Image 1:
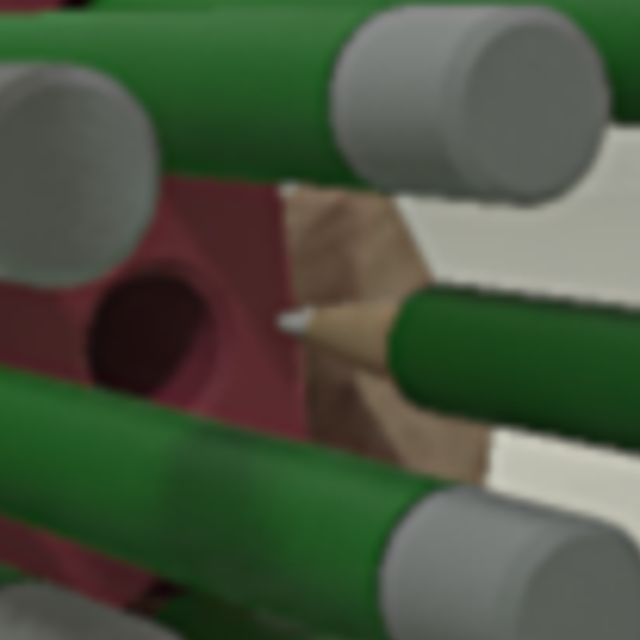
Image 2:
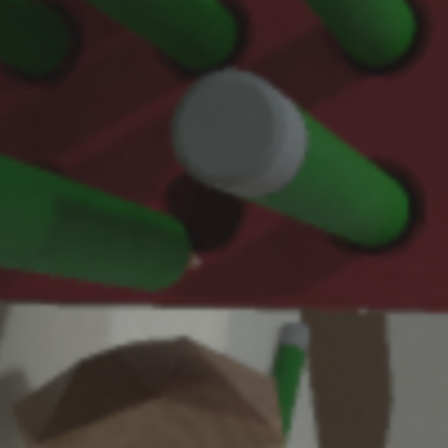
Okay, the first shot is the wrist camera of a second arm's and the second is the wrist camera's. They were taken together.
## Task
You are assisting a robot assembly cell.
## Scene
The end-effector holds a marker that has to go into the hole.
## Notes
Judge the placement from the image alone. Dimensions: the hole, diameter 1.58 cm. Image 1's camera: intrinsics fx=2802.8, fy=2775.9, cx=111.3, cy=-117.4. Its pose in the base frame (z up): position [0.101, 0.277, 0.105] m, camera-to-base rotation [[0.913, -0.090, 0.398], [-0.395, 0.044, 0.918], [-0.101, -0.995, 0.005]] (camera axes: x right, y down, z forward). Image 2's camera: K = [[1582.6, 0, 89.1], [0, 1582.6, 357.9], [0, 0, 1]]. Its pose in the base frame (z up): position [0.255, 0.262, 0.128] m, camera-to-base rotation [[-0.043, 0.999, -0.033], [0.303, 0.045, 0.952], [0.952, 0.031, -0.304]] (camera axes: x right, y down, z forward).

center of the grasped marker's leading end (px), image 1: (284, 322)
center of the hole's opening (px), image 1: (159, 347)
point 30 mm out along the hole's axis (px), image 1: (306, 378)
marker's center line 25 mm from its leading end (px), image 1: (413, 343)
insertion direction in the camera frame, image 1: [-0.45, 0.05, 0.89]
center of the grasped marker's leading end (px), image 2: (194, 262)
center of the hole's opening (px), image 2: (198, 209)
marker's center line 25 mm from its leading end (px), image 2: (160, 253)
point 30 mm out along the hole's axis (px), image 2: (155, 196)
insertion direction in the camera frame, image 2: [0.30, -0.01, 0.95]
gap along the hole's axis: 9.1 mm
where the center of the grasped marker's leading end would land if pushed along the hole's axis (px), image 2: (206, 264)
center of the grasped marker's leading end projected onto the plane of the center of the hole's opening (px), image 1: (241, 314)
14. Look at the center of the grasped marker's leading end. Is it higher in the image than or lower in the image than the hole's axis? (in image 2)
lower
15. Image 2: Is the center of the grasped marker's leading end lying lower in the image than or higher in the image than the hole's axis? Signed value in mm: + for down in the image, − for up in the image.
+10.1
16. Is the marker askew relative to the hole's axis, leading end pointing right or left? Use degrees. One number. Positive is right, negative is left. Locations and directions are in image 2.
-1
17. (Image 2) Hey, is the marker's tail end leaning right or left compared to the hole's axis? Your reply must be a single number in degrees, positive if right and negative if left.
+1
